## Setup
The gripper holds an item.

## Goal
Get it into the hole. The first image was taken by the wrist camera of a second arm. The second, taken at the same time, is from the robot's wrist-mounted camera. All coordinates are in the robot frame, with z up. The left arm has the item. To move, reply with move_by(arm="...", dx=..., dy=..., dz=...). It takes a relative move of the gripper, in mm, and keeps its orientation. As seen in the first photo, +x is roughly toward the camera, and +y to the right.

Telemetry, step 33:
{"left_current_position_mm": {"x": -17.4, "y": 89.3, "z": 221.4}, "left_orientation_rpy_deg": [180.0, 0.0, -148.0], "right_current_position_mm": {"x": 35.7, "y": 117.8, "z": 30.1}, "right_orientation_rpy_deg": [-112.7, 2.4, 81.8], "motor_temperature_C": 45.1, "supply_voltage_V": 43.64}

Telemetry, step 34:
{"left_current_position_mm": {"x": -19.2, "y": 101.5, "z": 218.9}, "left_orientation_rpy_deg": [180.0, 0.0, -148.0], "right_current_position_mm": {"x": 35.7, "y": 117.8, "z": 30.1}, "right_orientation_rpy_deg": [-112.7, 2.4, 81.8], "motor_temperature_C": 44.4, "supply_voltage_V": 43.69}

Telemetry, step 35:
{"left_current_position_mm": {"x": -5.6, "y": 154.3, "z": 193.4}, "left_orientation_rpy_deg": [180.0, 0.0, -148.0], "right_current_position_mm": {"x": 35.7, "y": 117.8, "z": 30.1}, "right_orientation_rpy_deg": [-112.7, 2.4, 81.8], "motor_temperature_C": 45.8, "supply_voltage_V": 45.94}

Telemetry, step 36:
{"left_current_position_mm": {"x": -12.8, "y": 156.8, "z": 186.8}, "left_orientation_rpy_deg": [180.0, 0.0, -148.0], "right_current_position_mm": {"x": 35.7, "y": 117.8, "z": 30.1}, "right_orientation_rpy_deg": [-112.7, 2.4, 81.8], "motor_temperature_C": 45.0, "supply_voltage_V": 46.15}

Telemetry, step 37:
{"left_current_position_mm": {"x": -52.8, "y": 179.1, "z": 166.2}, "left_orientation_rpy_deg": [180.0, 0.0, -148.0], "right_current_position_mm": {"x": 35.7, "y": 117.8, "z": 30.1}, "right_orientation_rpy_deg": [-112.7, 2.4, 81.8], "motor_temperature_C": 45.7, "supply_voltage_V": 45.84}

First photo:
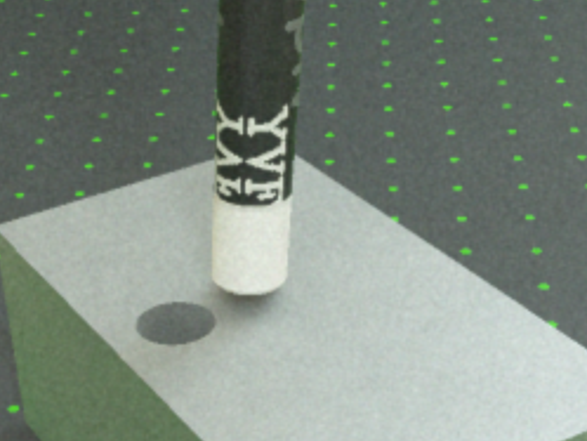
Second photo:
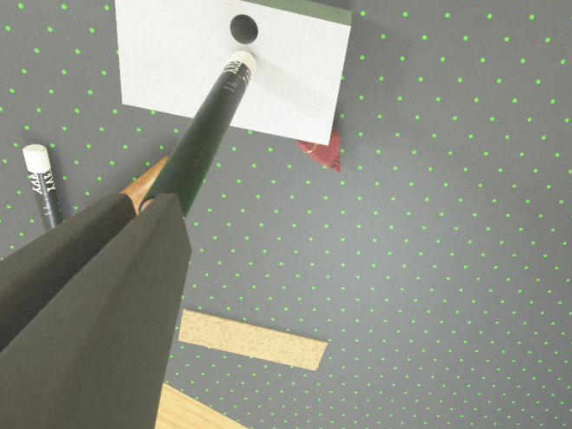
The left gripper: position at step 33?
{"x": -17.4, "y": 89.3, "z": 221.4}
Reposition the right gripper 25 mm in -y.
move_by(arm="right", dx=0.0, dy=-25.0, dz=0.0)
